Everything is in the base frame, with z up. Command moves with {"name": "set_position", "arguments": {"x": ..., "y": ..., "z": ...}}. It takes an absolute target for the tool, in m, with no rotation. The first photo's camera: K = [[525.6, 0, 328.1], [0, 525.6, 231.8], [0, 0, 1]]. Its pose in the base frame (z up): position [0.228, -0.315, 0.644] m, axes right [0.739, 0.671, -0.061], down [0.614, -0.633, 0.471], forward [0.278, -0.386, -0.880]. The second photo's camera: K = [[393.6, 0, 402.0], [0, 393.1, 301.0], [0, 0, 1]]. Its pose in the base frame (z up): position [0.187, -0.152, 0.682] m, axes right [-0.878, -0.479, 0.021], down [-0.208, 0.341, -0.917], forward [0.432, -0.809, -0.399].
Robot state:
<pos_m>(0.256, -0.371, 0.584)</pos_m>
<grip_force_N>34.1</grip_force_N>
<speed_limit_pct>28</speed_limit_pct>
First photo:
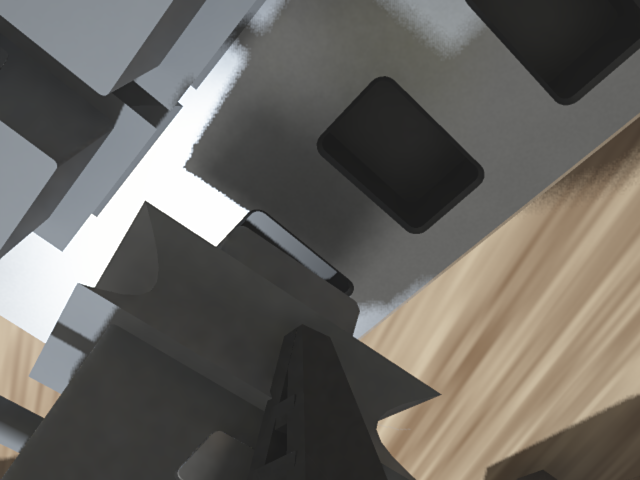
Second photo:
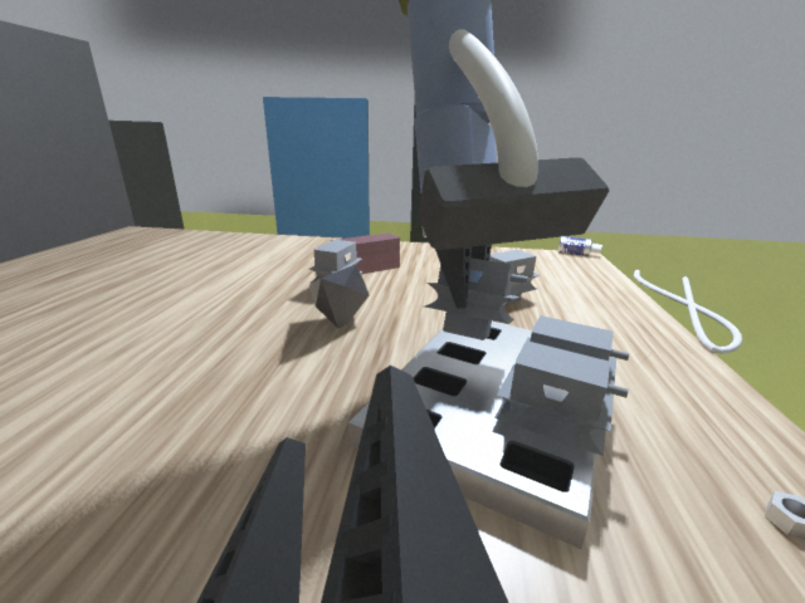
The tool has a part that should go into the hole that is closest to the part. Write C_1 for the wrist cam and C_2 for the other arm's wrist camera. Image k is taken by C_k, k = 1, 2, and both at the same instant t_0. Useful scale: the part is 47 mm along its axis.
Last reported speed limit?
28%
